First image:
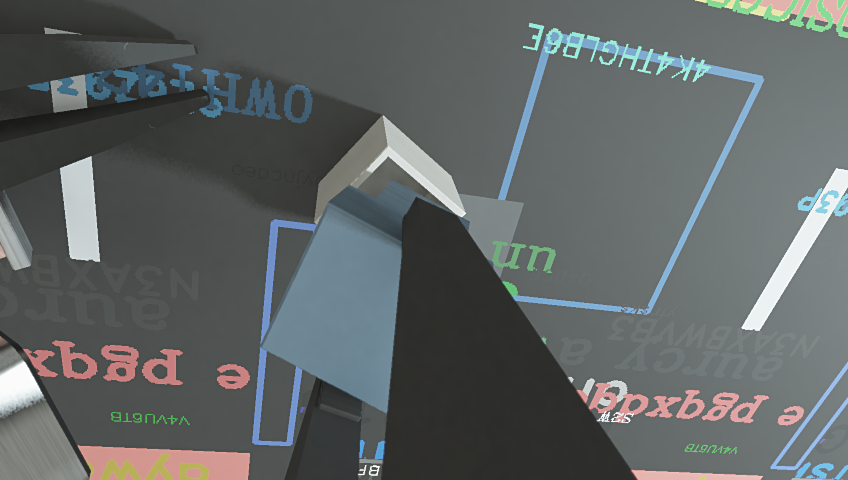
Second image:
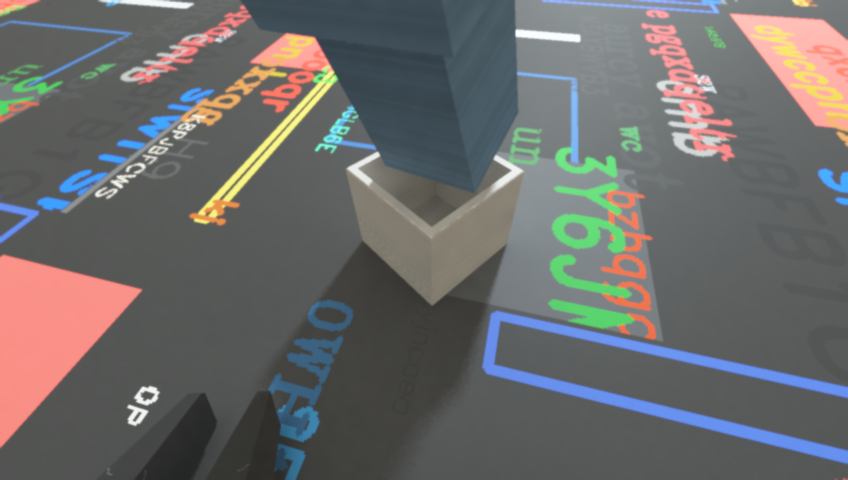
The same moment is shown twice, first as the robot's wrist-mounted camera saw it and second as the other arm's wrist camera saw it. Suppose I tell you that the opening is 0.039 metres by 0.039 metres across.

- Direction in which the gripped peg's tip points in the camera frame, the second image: [0.24, 0.45, 0.86]
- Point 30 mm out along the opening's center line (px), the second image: [434, 88]
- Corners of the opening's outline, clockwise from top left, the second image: [357, 168], [436, 125], [512, 170], [431, 227]
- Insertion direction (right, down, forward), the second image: [0.01, 0.65, 0.76]
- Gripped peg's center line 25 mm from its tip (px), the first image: [401, 256]
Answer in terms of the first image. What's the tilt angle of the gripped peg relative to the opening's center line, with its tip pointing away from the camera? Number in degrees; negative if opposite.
14.2
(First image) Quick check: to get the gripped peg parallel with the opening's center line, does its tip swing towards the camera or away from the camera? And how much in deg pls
Towards, 14.2°
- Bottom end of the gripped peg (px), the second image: [451, 139]
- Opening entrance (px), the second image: [434, 169]
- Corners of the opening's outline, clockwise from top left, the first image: [388, 156], [456, 214], [393, 273], [324, 222]
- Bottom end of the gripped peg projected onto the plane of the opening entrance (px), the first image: [410, 229]
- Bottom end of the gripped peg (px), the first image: [411, 237]
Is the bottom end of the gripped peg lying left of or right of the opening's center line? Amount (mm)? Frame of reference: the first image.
Right, 7.1 mm
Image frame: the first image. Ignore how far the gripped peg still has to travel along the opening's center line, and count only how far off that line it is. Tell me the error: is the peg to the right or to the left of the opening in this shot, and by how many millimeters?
To the right, 7.1 millimeters
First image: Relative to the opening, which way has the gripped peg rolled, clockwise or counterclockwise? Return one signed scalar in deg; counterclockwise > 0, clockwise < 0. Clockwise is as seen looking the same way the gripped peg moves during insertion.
17.0
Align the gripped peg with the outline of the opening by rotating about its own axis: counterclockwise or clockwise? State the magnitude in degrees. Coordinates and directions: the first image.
Clockwise, 17.0°
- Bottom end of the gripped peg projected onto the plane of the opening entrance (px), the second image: [450, 155]
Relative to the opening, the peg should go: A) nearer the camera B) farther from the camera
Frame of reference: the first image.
A
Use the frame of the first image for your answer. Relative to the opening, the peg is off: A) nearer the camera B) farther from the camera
B
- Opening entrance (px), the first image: [391, 218]
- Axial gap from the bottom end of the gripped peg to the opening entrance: 7.0 mm
